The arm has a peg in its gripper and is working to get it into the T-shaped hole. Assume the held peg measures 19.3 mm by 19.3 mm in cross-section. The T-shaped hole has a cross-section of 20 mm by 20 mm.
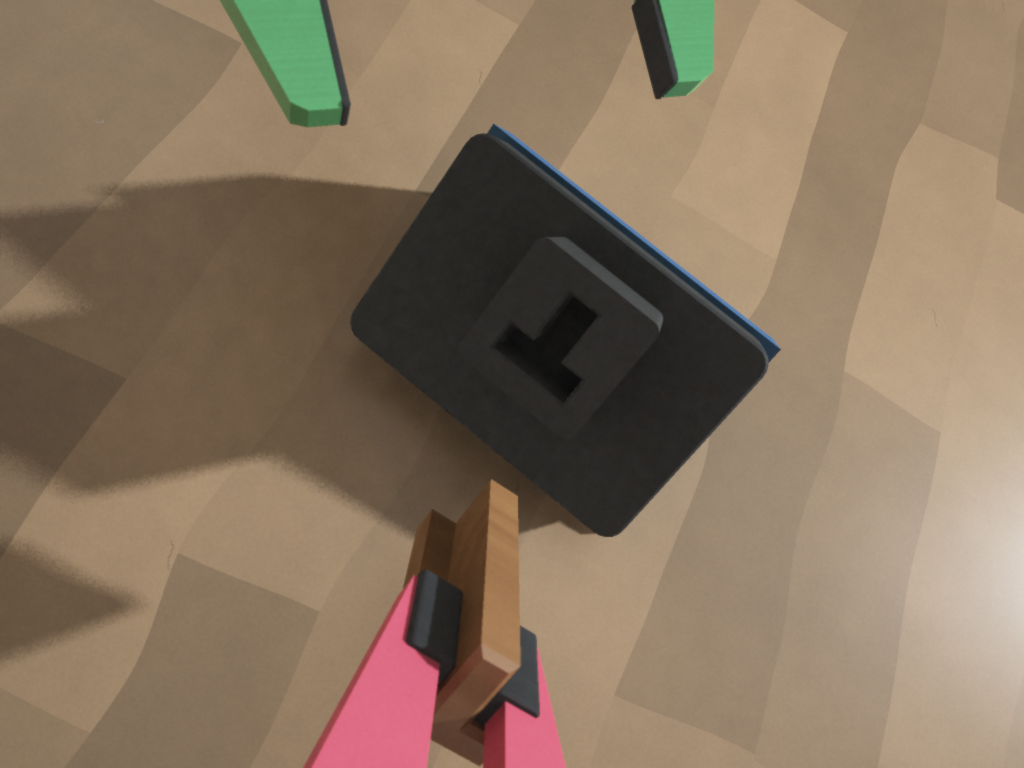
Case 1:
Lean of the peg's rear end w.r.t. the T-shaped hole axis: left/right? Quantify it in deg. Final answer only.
13.3° right

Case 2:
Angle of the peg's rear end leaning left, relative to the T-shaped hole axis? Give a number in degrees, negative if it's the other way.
-13.3

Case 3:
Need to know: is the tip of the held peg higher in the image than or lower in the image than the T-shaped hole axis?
lower

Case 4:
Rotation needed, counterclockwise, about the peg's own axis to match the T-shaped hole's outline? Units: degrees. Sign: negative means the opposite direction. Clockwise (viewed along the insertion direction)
-0.5

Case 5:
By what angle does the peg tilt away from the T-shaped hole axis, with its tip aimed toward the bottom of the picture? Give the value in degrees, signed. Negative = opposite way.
-8.1

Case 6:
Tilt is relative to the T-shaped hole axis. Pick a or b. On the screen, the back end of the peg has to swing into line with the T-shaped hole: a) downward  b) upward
b
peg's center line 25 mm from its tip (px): (473, 585)
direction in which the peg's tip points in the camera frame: [0.00, -0.34, 0.94]

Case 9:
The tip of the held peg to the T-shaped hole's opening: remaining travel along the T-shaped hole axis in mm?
Can't tell exactly when looking along the axis: roughly 7 to 24 mm. A side view would settle it.
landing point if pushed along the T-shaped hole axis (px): (491, 500)
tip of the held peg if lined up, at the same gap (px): (546, 348)
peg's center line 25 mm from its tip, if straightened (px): (441, 566)
